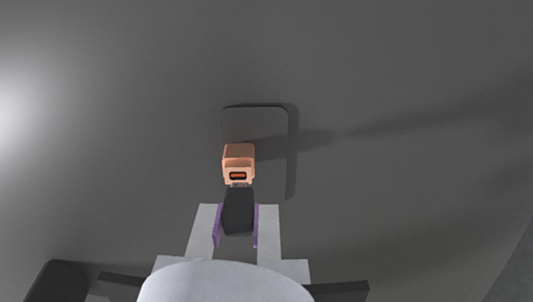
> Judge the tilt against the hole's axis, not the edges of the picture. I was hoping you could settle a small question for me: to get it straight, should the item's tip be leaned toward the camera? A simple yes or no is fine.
Yes
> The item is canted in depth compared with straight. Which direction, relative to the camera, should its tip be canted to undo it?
Toward the camera
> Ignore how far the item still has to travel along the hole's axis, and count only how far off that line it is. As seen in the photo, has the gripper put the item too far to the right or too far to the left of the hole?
It has put it too far to the right.
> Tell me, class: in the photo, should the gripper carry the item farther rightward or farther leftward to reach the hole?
It should carry it farther leftward.
